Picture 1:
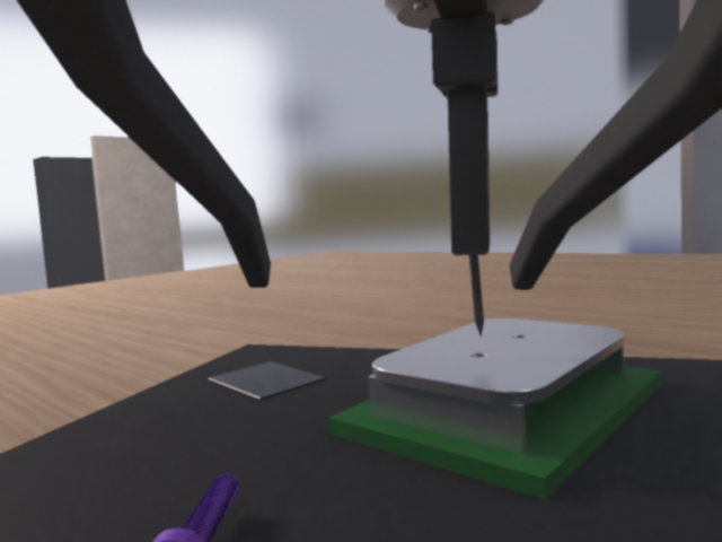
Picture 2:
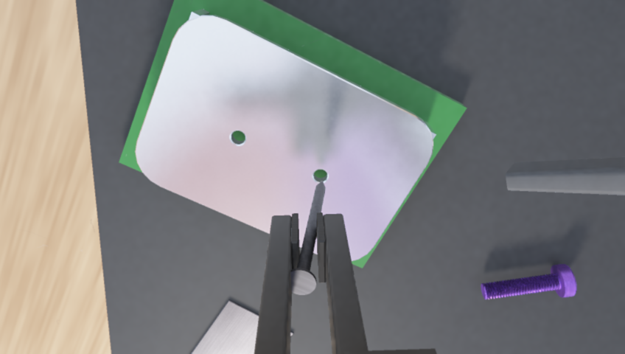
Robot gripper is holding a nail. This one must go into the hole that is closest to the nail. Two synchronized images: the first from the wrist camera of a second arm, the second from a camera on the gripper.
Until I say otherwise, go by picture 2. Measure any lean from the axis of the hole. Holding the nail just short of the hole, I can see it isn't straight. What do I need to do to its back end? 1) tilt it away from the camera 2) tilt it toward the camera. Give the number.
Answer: 2
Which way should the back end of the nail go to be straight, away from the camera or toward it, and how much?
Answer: Toward the camera, 3.0 degrees.
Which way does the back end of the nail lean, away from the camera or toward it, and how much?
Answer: Away from the camera, 3.0 degrees.
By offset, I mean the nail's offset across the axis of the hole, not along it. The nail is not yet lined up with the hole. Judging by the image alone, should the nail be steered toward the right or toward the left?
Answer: Toward the left
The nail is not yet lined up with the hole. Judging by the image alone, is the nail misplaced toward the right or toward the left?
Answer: Toward the right
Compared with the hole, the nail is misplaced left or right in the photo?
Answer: Right
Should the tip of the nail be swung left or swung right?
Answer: It should be swung left.
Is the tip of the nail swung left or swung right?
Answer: It's swung right.
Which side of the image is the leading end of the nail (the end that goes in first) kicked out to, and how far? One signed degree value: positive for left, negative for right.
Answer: -5.1°
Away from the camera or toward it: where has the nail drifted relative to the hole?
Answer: Toward it
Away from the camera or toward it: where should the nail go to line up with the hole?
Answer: Away from it
